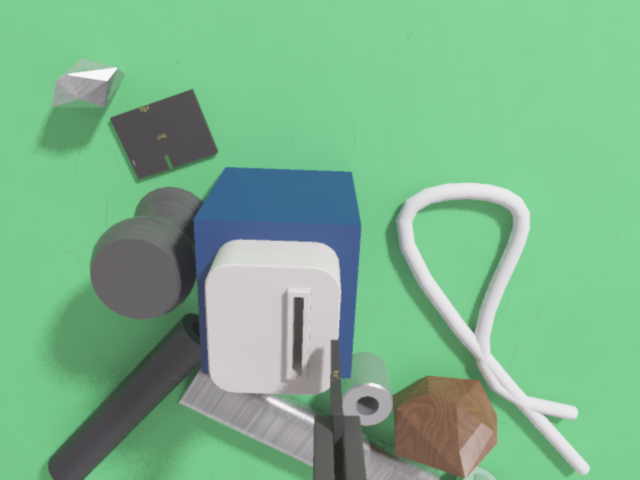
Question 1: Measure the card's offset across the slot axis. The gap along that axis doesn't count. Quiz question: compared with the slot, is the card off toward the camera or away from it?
Away from it

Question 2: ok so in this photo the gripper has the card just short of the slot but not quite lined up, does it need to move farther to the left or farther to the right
farther to the left

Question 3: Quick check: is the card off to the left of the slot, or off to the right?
It's off to the right.

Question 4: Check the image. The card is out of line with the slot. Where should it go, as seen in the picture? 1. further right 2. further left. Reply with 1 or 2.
2

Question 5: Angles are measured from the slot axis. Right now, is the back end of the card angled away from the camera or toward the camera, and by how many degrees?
Toward the camera, 4 degrees

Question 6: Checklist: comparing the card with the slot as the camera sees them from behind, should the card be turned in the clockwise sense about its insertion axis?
Yes

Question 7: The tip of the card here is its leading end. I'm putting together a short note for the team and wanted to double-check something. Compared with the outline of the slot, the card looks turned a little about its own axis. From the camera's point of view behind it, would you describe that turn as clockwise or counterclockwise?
Counterclockwise
